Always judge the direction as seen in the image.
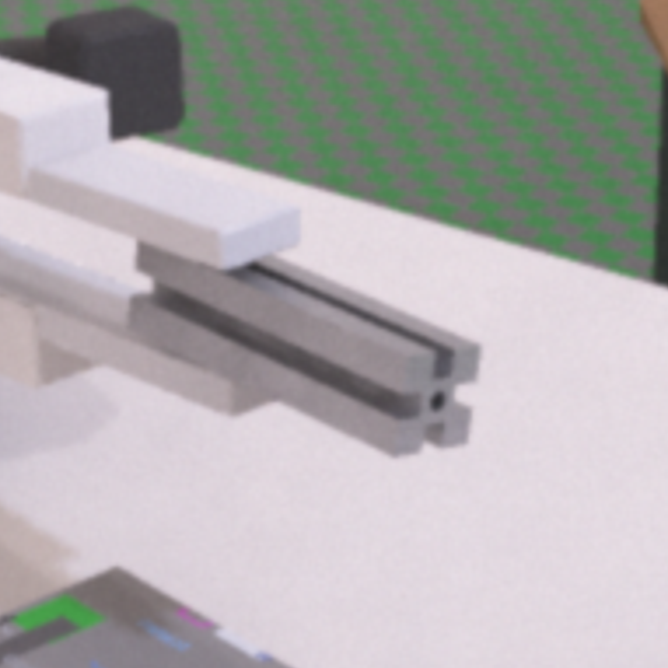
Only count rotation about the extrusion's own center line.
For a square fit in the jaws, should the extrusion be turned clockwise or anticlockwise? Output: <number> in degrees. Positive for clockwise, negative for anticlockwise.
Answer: -10.2
